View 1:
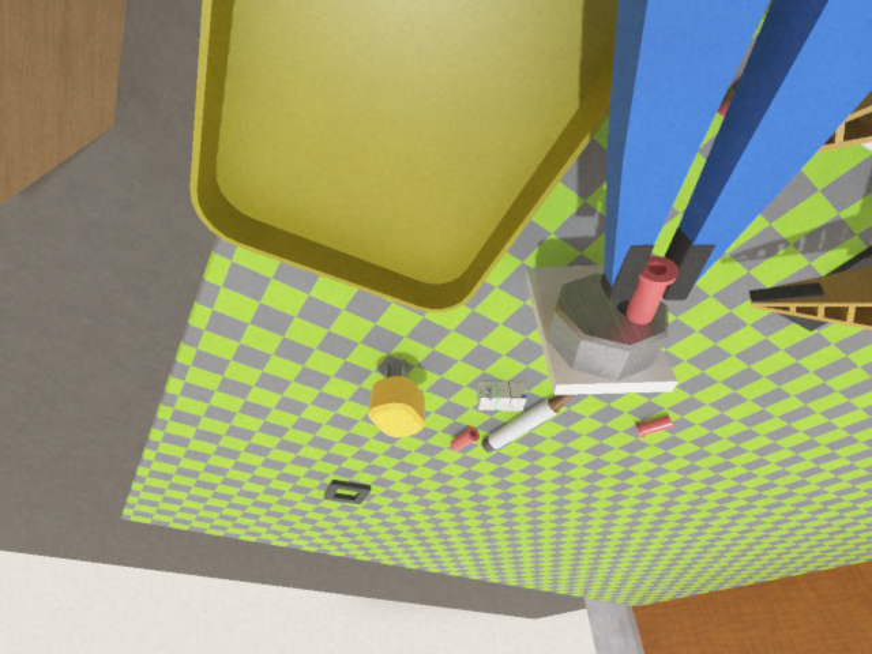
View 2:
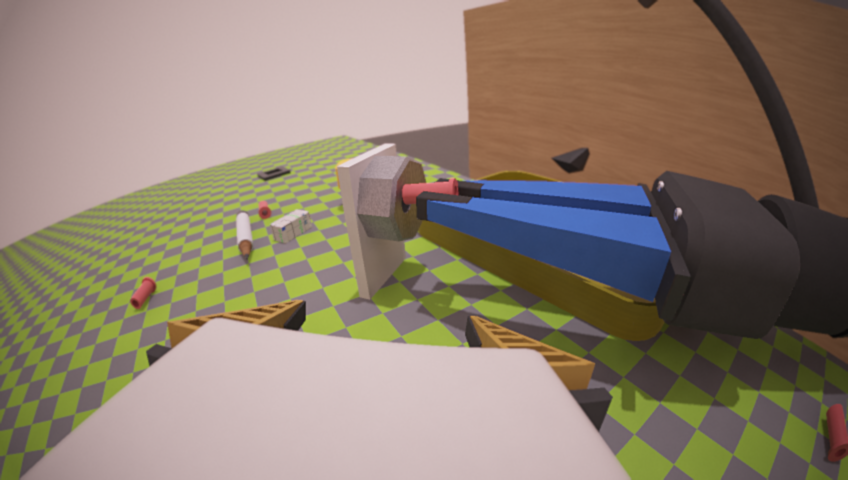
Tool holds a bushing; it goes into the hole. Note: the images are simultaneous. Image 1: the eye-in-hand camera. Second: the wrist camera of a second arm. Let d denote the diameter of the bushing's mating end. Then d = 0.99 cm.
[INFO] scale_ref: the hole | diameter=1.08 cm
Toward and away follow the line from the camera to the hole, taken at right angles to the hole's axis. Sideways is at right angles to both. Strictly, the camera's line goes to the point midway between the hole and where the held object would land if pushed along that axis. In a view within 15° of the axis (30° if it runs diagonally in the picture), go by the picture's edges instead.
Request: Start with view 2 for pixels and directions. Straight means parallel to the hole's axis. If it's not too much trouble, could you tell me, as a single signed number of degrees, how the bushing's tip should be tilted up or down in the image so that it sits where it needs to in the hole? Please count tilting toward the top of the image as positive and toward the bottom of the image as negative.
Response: +7°
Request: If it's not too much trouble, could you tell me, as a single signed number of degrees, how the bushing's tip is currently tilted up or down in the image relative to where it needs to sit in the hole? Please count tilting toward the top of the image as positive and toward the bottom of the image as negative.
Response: -7°
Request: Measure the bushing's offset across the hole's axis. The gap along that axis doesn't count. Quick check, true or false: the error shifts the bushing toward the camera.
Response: True
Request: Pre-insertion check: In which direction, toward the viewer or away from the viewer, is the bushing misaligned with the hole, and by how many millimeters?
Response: Toward the viewer, 3.1 mm
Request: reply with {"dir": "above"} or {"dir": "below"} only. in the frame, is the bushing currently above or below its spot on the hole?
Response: {"dir": "above"}
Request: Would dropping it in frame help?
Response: Yes
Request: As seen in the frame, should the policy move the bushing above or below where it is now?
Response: Below
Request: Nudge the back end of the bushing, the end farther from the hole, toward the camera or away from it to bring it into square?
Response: Toward the camera
